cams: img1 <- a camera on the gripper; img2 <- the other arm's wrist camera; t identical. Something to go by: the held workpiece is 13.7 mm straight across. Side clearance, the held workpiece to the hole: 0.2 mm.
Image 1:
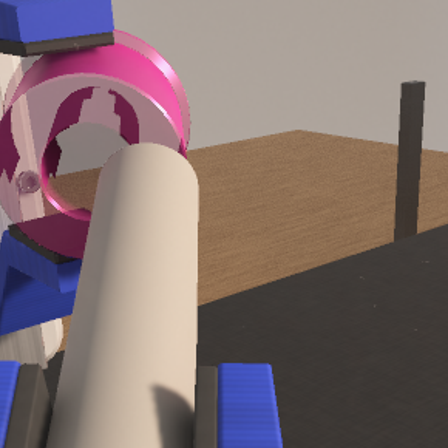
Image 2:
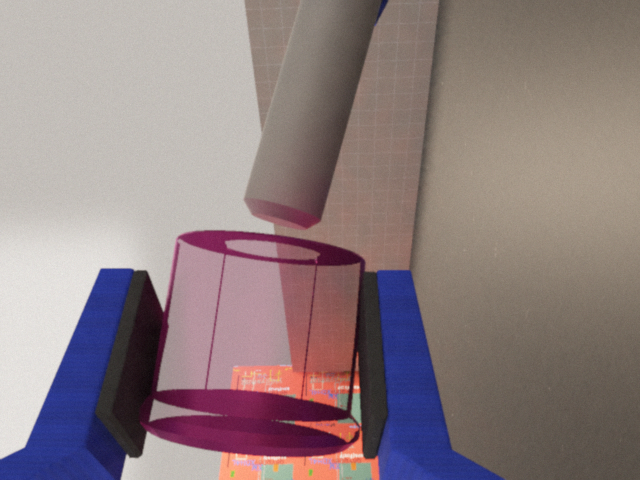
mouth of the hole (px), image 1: (89, 173)
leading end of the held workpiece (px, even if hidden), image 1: (149, 181)
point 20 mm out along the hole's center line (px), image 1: (81, 228)
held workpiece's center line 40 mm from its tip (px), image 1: (128, 378)
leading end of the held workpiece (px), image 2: (278, 221)
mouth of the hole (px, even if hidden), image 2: (272, 250)
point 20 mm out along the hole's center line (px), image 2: (288, 125)
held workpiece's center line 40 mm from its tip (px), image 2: (340, 4)
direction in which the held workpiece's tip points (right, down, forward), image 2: [-0.26, 0.96, -0.10]
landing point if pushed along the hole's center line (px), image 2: (274, 258)
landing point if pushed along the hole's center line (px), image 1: (148, 165)
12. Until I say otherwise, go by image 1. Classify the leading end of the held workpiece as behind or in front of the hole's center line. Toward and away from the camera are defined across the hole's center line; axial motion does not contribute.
in front
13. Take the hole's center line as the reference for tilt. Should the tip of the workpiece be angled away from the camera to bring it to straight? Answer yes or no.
yes
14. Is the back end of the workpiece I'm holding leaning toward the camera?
No.
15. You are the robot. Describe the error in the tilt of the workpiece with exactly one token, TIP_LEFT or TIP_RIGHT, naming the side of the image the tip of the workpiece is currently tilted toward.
TIP_RIGHT
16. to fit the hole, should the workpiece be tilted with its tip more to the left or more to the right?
left
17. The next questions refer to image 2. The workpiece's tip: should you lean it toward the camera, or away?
toward
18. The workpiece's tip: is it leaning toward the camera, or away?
away
